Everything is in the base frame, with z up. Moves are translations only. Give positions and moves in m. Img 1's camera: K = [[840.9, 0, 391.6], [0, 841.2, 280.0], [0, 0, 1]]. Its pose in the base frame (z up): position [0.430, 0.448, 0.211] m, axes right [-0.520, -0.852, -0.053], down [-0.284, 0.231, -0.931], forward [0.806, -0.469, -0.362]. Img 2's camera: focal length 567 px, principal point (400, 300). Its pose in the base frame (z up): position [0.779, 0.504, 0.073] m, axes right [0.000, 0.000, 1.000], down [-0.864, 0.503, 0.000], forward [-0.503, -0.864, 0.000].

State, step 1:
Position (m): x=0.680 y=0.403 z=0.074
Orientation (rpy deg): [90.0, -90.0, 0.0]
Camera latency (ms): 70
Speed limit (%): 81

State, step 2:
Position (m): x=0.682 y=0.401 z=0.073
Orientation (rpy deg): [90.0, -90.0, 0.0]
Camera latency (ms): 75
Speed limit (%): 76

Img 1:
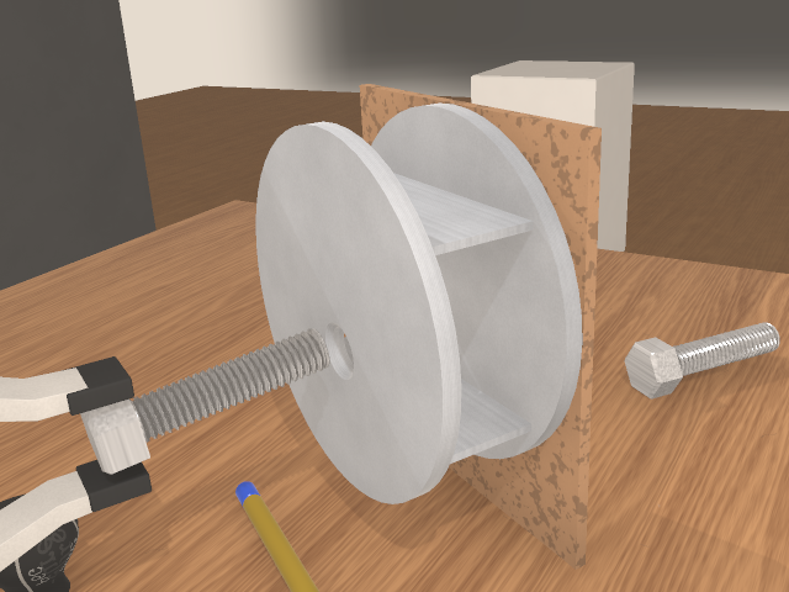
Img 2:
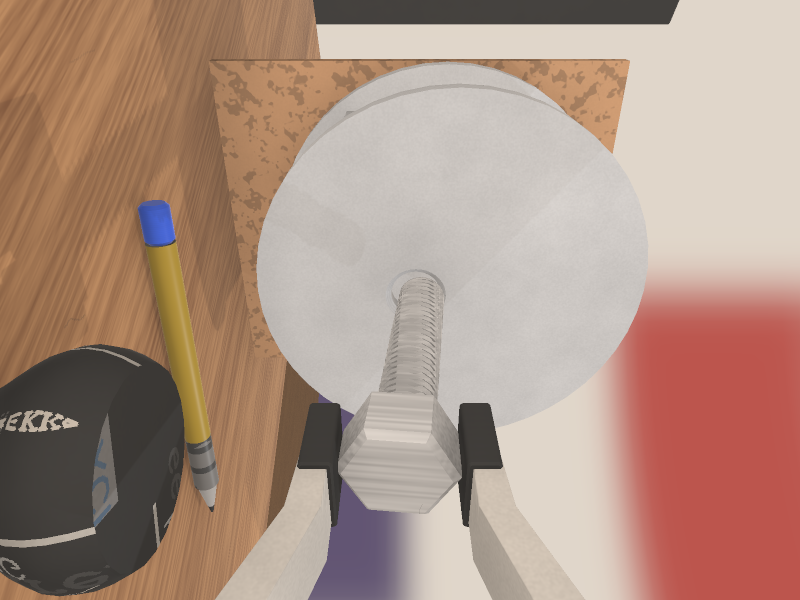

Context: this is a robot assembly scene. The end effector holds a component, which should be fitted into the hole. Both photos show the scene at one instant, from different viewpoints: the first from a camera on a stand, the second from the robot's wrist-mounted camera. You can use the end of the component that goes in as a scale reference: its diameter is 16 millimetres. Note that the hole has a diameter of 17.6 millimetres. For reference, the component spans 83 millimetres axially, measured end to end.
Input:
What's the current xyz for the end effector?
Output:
x=0.682 y=0.401 z=0.073
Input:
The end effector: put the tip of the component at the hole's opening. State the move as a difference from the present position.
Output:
x=-0.003 y=-0.006 z=-0.002
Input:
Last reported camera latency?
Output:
75 ms
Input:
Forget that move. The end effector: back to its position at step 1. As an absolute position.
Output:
x=0.680 y=0.403 z=0.074
